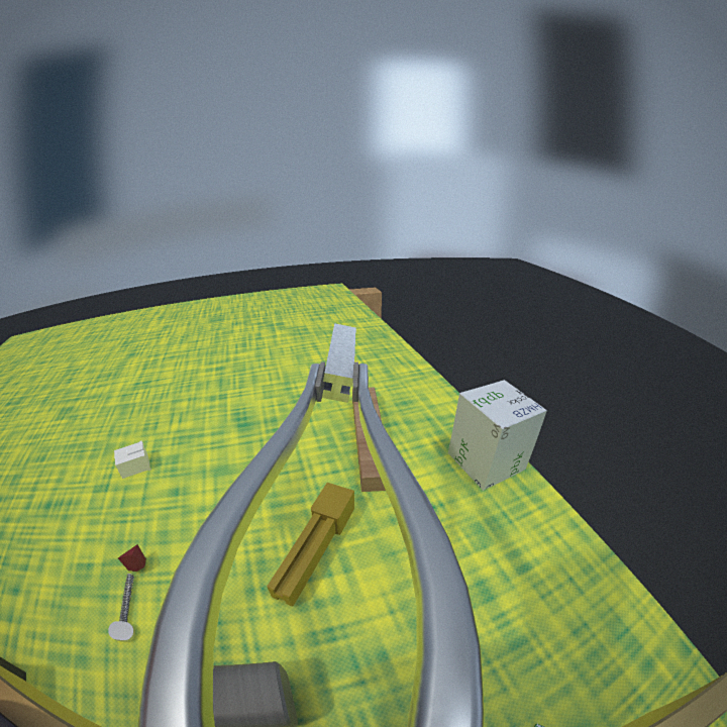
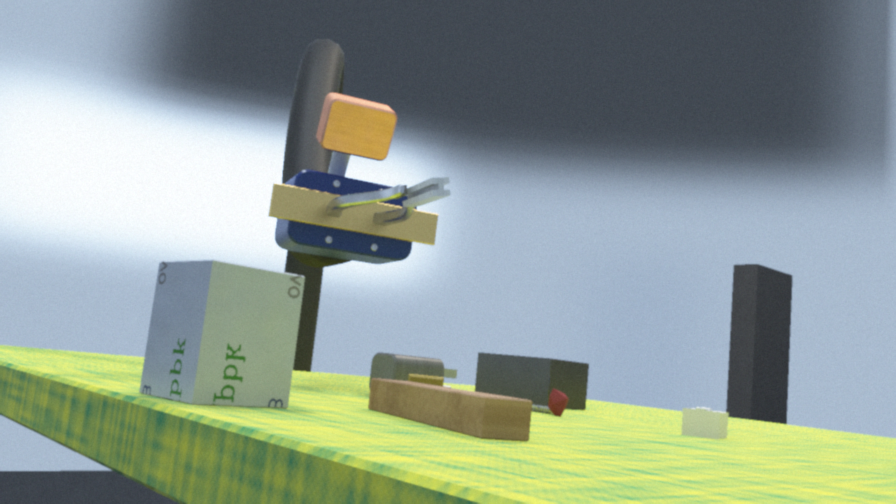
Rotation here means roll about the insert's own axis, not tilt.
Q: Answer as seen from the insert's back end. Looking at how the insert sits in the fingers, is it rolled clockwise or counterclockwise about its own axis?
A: clockwise

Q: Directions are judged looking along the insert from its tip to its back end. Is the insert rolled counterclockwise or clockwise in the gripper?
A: counterclockwise

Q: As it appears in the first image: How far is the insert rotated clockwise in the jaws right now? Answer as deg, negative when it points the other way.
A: 13
